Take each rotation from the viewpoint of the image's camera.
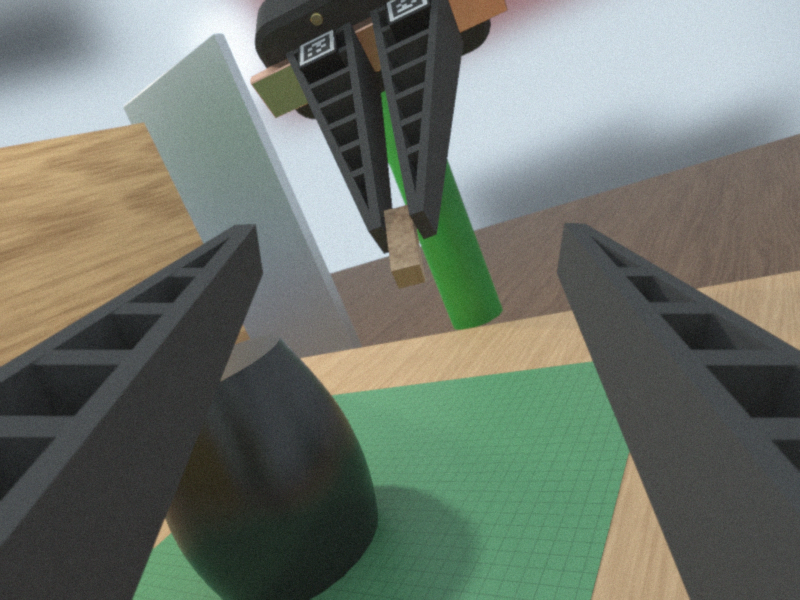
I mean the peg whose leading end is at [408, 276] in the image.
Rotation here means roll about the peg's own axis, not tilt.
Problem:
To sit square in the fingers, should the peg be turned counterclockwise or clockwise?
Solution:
counterclockwise
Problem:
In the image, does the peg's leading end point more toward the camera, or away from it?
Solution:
toward
